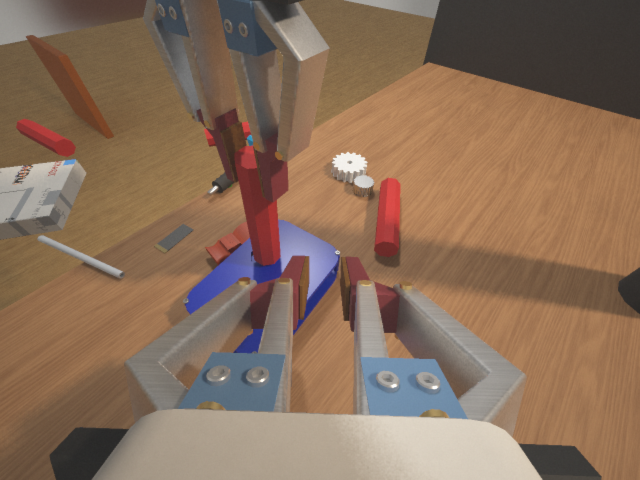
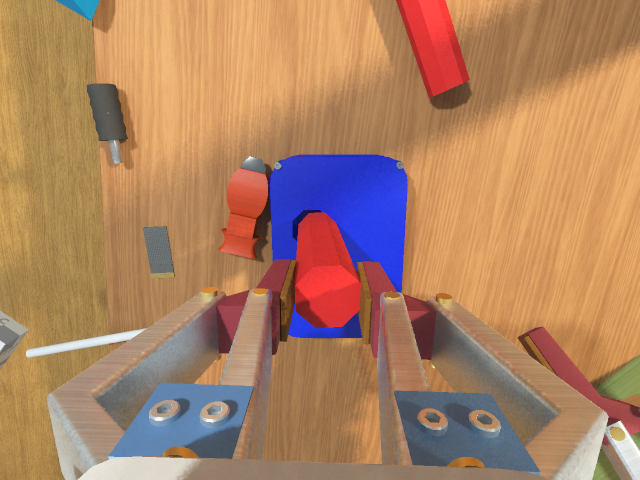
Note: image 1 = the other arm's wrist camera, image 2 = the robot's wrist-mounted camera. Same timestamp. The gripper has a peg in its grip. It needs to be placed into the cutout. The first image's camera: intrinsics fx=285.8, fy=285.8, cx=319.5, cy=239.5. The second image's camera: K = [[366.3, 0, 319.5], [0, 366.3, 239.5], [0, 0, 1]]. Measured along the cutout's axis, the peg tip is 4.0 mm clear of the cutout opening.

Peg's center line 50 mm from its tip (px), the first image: (261, 215)
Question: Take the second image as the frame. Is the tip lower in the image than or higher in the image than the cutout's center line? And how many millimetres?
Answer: Lower, 0.1 mm
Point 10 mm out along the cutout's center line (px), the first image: (263, 248)
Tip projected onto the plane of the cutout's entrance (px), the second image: (317, 229)
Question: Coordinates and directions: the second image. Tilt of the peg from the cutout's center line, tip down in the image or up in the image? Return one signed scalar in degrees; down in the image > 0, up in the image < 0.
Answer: 0
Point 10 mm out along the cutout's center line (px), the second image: (311, 233)
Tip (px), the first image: (267, 254)
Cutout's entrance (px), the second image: (311, 229)
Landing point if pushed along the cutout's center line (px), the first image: (267, 256)
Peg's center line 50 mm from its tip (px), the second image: (321, 254)
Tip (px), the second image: (317, 231)
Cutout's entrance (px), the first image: (264, 254)
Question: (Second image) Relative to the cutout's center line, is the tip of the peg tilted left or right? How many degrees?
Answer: Left, 3°
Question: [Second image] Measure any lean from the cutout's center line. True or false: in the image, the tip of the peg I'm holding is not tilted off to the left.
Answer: False
